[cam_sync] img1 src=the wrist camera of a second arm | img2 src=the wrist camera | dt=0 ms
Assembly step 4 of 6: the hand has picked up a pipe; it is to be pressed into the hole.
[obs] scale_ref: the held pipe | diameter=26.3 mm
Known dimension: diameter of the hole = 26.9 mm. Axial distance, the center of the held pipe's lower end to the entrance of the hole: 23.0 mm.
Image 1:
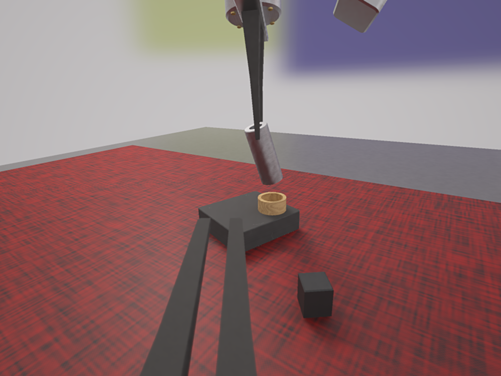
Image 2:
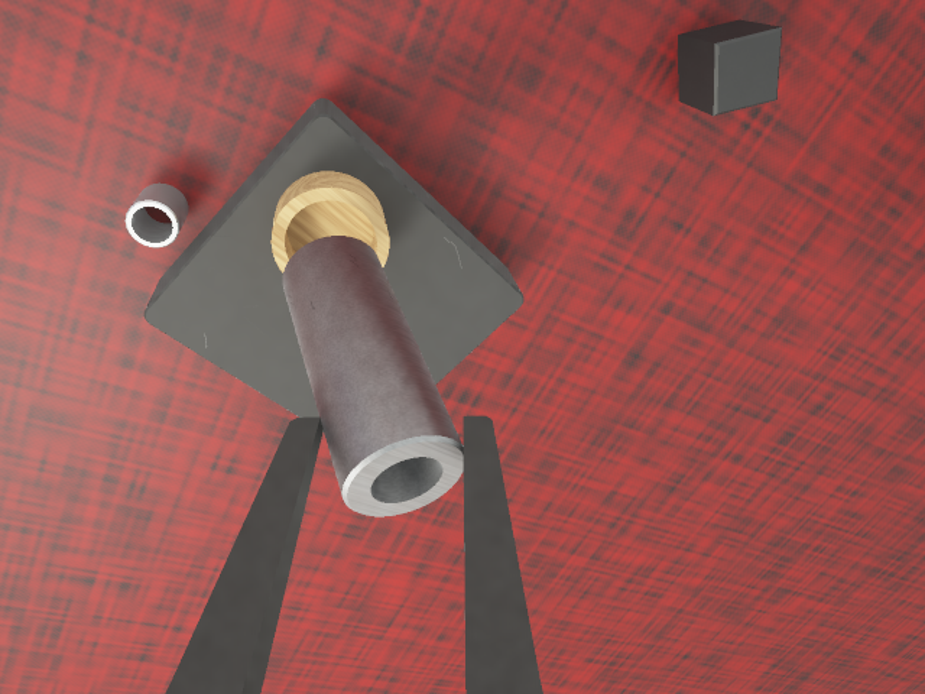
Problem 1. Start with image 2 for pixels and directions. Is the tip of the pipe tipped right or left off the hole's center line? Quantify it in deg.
Left, 11 degrees
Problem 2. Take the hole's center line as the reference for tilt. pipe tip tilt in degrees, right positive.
-11
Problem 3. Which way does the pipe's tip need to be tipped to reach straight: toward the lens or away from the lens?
Away from the lens, by 14°.
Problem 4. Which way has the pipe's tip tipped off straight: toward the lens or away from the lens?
Toward the lens, by 14°.
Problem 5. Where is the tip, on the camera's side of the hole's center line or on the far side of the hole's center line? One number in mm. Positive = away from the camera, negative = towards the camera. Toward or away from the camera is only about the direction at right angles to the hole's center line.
-0.2
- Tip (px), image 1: (272, 179)
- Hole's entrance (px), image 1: (272, 197)
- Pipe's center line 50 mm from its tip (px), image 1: (260, 140)
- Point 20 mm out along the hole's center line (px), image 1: (271, 181)
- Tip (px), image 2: (332, 276)
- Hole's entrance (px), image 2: (331, 244)
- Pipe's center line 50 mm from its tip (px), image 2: (384, 418)
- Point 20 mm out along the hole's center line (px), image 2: (332, 272)
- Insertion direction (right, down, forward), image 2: [-0.18, -0.51, 0.84]
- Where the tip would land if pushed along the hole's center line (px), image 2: (331, 243)
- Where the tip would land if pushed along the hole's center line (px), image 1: (272, 197)
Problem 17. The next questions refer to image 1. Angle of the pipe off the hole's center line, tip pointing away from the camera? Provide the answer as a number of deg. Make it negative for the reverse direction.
10
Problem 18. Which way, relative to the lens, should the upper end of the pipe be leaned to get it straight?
Away from the lens
